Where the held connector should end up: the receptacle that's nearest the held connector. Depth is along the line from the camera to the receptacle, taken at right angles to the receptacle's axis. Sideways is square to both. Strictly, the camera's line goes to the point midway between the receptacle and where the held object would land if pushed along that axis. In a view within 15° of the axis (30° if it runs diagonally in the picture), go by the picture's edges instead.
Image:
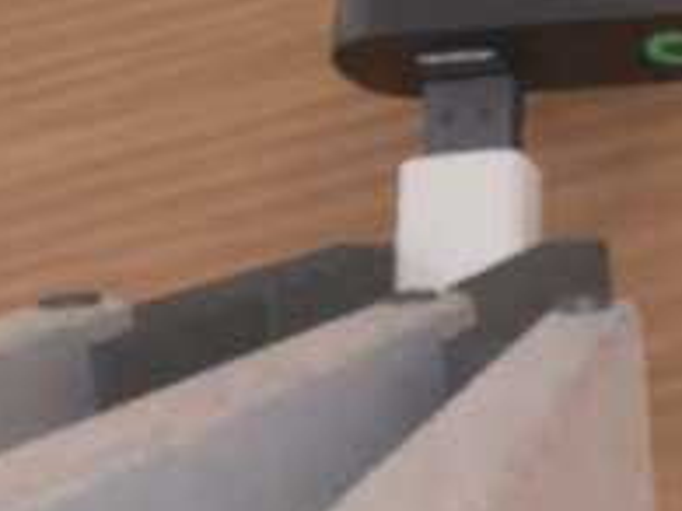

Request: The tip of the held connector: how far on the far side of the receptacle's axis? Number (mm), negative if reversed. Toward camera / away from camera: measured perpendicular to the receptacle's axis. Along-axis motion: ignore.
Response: 3.1
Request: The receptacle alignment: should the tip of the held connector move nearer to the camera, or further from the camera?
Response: nearer
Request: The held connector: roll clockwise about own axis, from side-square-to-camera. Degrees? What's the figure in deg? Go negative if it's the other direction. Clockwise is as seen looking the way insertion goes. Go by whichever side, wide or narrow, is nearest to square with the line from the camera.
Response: -24
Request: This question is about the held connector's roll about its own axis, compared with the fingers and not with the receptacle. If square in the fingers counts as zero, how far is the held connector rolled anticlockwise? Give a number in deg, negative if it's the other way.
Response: 0
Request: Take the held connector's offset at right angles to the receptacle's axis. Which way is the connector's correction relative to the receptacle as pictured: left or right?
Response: Left
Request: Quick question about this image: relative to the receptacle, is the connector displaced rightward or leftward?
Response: It's displaced rightward.
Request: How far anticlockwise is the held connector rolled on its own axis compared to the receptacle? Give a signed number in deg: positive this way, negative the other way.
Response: 0
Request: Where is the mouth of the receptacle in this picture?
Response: (457, 65)
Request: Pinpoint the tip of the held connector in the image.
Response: (475, 85)
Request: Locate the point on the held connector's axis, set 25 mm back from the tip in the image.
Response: (469, 258)
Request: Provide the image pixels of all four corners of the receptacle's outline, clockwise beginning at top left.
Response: (400, 59), (496, 52), (512, 70), (419, 77)
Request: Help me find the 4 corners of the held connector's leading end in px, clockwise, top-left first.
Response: (423, 82), (512, 73), (525, 88), (438, 96)
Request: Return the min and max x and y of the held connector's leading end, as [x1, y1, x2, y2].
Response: [423, 73, 525, 96]
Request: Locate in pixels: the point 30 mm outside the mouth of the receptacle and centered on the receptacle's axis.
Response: (441, 279)
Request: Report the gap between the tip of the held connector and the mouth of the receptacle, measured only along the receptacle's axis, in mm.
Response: 1.1 mm
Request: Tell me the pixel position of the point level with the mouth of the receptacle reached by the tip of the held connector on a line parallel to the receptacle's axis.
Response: (475, 77)
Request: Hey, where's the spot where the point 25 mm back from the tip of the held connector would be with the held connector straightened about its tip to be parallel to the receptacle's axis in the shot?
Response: (463, 259)
